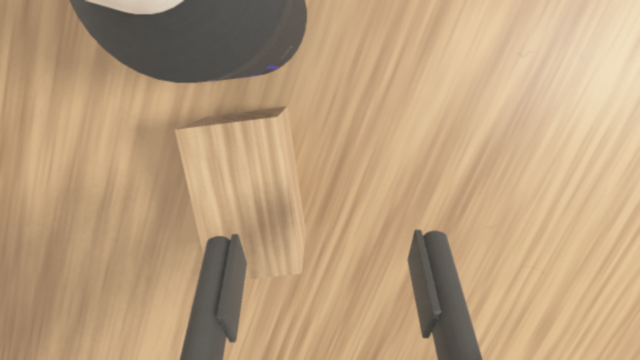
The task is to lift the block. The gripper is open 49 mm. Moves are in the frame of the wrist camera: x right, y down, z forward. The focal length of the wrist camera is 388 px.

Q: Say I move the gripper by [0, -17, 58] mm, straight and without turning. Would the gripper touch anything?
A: Yes.

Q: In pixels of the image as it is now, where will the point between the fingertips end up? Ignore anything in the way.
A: [325, 186]

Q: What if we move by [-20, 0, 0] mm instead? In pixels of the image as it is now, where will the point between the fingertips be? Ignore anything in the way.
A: [257, 246]

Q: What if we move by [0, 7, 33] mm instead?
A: [325, 249]
